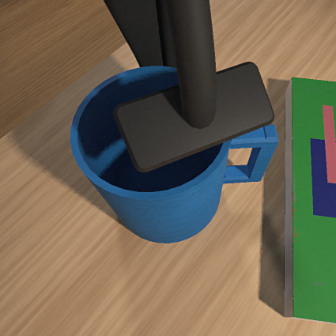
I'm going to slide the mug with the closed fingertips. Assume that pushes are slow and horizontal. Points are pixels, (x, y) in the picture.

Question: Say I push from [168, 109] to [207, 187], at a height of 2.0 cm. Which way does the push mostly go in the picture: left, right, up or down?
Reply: down

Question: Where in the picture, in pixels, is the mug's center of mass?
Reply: [171, 169]

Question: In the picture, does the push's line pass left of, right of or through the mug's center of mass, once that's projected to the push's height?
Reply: Right of it

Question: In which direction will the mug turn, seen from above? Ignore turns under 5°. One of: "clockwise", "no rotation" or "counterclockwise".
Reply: clockwise
